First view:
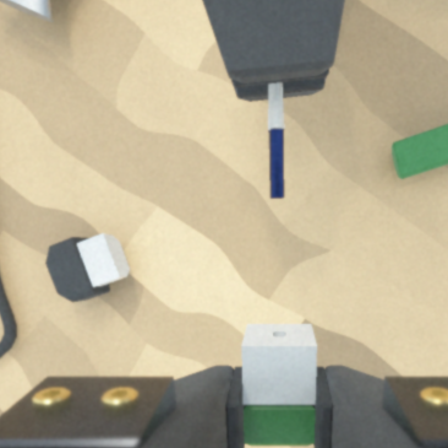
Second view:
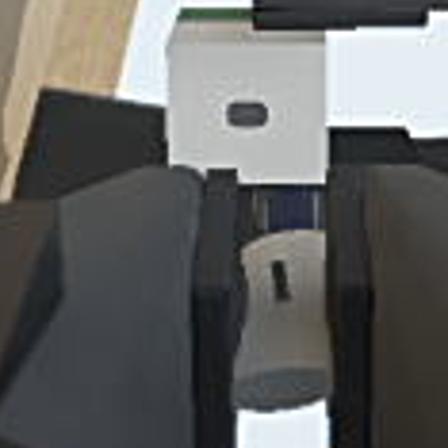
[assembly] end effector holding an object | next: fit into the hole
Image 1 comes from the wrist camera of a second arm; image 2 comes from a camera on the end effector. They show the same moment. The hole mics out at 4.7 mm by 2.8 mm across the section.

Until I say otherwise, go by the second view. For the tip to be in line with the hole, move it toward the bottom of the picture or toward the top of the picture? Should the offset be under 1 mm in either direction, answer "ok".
ok
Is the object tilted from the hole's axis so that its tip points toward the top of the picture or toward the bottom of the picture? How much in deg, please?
Up, 0.9°
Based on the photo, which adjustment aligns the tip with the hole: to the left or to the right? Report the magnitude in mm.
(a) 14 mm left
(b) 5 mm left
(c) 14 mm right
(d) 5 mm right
b
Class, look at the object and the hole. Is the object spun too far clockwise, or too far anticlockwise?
anticlockwise
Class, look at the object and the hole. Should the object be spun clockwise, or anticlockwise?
clockwise
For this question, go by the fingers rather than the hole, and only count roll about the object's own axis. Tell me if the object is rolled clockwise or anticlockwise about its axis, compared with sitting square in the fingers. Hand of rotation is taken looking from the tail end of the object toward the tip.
Anticlockwise
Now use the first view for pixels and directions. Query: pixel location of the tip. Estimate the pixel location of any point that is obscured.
[277, 198]
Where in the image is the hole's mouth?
[279, 334]
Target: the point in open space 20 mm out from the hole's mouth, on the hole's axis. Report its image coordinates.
[279, 242]
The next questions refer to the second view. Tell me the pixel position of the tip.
[292, 200]
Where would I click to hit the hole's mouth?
[247, 114]
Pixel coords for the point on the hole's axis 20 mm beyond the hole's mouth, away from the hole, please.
[242, 167]
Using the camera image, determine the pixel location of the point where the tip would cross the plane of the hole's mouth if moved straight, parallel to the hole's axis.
[290, 118]
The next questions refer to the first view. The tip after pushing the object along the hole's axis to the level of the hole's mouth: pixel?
[277, 340]
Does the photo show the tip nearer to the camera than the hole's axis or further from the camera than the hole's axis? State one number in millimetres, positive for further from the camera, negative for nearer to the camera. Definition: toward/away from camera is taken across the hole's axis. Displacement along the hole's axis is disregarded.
-5
